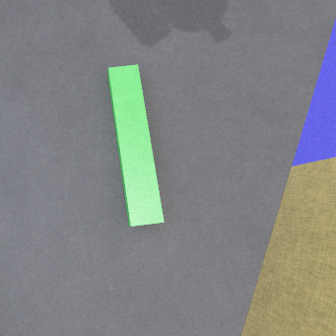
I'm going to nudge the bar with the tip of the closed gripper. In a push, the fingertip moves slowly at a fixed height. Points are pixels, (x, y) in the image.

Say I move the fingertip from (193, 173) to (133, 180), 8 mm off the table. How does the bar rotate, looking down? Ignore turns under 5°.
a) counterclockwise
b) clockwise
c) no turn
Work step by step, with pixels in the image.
In the image, it goes mostly left.
The center of mass is at (133, 142).
The push's line passes below the center of mass.
Pushing left, below the center of mass, turns it clockwise.
Answer: b
